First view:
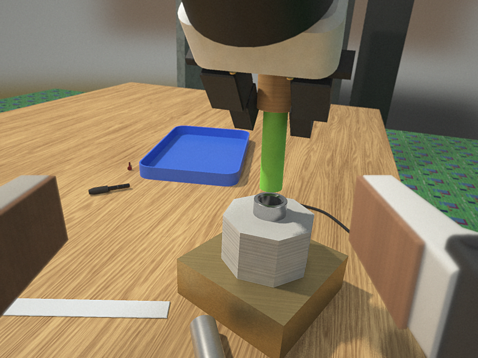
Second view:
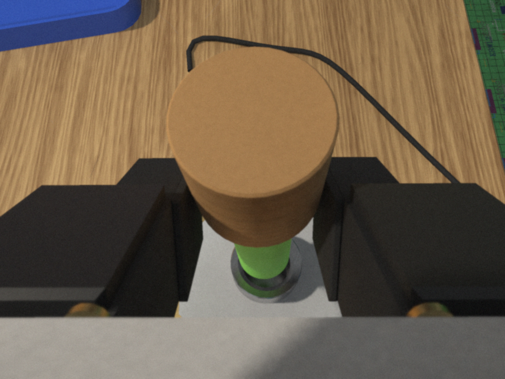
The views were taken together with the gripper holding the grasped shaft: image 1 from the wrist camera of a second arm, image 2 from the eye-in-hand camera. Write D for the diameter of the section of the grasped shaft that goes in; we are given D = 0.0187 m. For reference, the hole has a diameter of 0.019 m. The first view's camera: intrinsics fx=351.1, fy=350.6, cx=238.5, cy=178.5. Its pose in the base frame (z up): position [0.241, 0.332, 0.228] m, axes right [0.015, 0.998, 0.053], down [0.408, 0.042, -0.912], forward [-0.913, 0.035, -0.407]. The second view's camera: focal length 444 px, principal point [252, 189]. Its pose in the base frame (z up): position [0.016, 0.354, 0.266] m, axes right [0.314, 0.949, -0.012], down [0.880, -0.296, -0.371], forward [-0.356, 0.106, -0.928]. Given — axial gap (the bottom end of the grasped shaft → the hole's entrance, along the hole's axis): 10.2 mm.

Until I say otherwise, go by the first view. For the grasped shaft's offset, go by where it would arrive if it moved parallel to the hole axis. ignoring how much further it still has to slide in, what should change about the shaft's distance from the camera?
make it closer
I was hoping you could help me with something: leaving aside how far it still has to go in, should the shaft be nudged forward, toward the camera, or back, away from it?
forward
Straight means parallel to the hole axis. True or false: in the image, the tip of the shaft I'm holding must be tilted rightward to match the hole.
False
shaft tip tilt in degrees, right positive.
2
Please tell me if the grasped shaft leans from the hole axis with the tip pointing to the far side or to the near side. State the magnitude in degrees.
0°
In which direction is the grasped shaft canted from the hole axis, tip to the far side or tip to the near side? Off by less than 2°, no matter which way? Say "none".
none
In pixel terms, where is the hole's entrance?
[270, 199]
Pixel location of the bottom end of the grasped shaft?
[270, 187]
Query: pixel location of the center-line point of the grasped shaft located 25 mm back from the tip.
[272, 159]
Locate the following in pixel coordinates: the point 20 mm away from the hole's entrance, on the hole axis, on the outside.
[272, 177]
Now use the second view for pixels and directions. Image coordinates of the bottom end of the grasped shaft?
[263, 253]
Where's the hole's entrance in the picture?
[266, 262]
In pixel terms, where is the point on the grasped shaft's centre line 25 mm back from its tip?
[262, 235]
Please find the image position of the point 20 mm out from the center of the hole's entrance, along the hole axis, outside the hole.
[267, 249]
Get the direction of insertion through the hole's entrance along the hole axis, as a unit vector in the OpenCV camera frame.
[0.01, 0.37, 0.93]
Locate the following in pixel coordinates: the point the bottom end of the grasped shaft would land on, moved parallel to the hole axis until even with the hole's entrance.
[263, 259]
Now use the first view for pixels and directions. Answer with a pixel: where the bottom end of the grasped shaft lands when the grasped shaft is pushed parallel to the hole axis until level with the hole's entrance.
[269, 198]
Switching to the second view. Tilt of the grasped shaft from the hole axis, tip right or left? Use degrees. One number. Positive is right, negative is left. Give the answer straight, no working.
2
